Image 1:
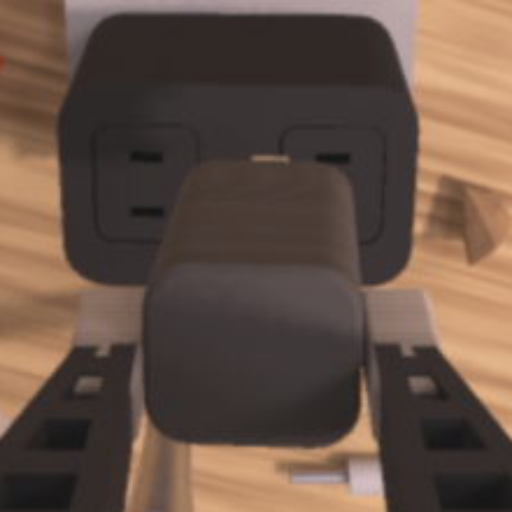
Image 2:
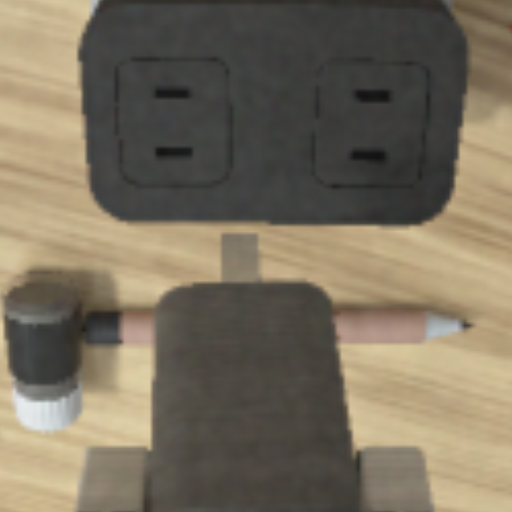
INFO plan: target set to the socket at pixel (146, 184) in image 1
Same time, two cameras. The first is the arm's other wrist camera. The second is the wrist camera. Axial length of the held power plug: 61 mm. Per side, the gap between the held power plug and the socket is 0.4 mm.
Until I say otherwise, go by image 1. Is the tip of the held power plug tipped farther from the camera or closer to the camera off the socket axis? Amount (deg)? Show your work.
Tip at (270, 193)
50 mm back along its center line: (256, 321)
If it were straight, that would be at (275, 372)
The difference has a component of 46.0 px closer to the camera
At about 6.26 px/mm, that's 46.0 / 6.26 = 7.3 mm
Its rear end leans asin(7.3 / 50) = 8° that way, so its tip points farther from the camera
So: Farther, 8°

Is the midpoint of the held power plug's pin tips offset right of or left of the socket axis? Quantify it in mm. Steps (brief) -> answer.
Tip at (270, 193), socket at (146, 184)
Gap along the axis ≈ 29.2 mm
Pushed straight in, it lands at (268, 124)
Its miss has a component of 116.4 px right
Scale that way ≈ 4.88 px/mm
Offset = 116.4 / 4.88 = 23.9 mm
So: Right, 23.9 mm

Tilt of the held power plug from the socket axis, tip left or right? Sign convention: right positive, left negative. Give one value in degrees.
4

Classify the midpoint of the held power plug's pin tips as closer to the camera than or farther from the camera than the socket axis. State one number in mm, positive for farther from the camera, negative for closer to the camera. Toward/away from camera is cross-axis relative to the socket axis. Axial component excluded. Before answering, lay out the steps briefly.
Image 1: tip at (270, 193), socket at (146, 184)
Image 2: tip at (239, 263), socket at (371, 126)
Let g be the gap along the axis, d the offset away from image 1's camera, and s the offset to the right in image 1
s ≈ 23.9 mm
In image 1 it looks -2.3 mm out along the axis: 0.48 g + 0.87 d - 0.09 s = -2.3
In image 2 it looks 17.2 mm out along the axis: 0.41 g - 0.84 d - 0.35 s = 17.2
Solving: g = 29.1 mm, d = -16.2 mm
So: -16.2

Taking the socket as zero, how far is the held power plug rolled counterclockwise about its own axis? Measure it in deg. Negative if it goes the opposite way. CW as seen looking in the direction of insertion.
1

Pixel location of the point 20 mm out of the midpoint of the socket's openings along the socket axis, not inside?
(136, 235)

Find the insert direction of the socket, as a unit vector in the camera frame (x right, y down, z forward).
[0.00, -0.32, 0.95]

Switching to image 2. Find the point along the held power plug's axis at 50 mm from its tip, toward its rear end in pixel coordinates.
(253, 498)

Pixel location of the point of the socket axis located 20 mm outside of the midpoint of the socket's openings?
(383, 171)

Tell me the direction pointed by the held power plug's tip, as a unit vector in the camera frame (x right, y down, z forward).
[-0.04, -0.74, 0.67]

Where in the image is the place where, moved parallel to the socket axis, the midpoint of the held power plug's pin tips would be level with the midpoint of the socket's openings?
(241, 187)

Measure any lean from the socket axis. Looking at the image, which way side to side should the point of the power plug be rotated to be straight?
Right

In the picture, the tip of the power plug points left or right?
left

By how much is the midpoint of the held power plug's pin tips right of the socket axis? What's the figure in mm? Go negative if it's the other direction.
-26.8

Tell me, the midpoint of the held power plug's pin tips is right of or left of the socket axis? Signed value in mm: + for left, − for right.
26.8
